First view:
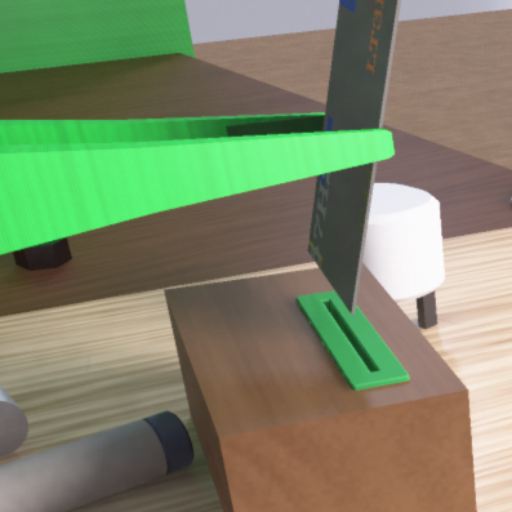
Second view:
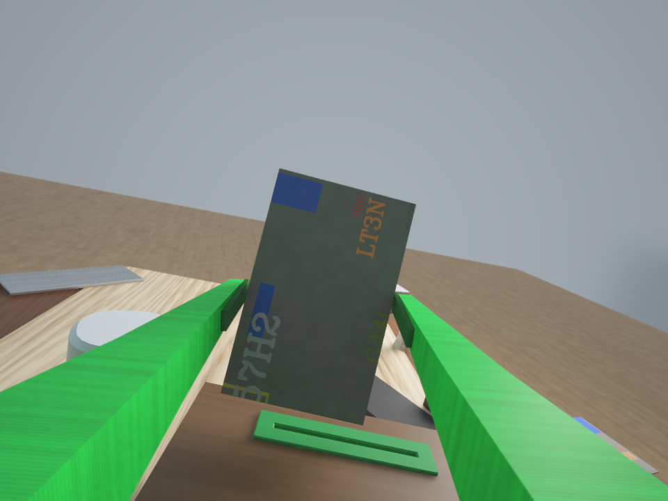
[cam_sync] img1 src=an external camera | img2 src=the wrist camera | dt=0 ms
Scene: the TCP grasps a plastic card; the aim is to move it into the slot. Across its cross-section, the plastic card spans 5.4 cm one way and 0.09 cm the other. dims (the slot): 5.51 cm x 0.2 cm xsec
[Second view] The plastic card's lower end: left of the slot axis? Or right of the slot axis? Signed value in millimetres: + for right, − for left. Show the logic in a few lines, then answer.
Bottom at x=292, y=409, slot at x=346, y=440
Gap along the axis ≈ 7.3 mm
Pushed straight in, it lands at x=288, y=426
Its miss has a component of 59.9 px left
Scale that way ≈ 2.68 px/mm
Offset = 59.9 / 2.68 = 22.4 mm
Answer: -22.4
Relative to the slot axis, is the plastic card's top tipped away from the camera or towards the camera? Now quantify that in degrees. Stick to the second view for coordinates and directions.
14° away
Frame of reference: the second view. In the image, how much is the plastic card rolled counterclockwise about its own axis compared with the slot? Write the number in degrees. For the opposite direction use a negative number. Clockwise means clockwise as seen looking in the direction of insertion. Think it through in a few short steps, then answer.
Across its bottom, its midline runs from x=224, y=393 to x=359, y=424
Matched to the slot, that would run from x=224, y=393 to x=359, y=424
So it's rolled about 0°
Answer: 0
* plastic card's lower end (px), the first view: x=329, y=281
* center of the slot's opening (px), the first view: x=348, y=332
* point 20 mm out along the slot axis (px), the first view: x=339, y=264
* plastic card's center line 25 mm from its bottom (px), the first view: x=341, y=197
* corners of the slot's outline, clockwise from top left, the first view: x=322, y=300, x=328, y=299, x=377, y=369, x=370, y=370
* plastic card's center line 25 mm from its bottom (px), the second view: x=309, y=343
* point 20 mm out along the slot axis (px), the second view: x=359, y=393
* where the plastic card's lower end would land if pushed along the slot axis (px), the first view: x=332, y=305
